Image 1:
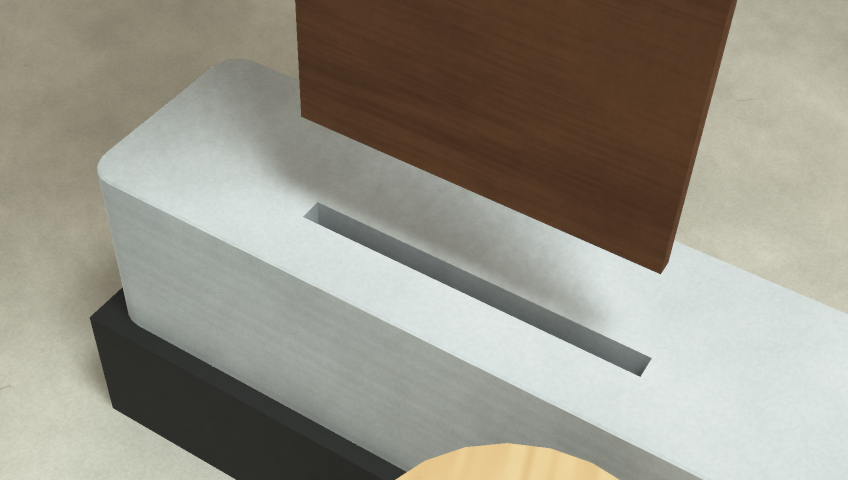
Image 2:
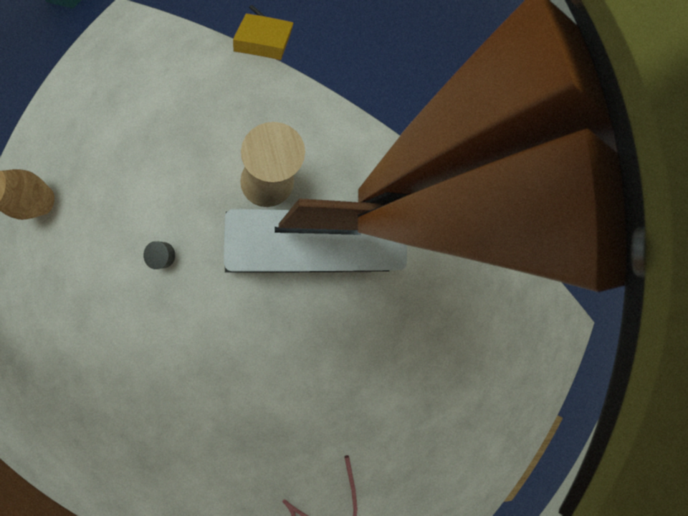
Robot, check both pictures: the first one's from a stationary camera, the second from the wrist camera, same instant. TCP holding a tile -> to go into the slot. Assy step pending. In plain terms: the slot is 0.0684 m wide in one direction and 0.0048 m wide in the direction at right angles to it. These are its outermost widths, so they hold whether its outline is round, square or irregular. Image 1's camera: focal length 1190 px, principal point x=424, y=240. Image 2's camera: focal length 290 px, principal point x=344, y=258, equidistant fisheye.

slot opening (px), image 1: x=468, y=283
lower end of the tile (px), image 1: x=474, y=186
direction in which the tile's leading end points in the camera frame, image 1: [-0.03, 0.70, 0.71]
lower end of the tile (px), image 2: x=327, y=227
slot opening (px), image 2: x=319, y=230
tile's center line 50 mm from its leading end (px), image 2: x=350, y=219
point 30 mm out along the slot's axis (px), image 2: x=329, y=227
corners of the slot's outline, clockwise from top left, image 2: x=274, y=226, x=361, y=229, x=361, y=235, x=274, y=232
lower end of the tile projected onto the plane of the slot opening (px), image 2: x=319, y=229
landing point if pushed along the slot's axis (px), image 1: x=465, y=286
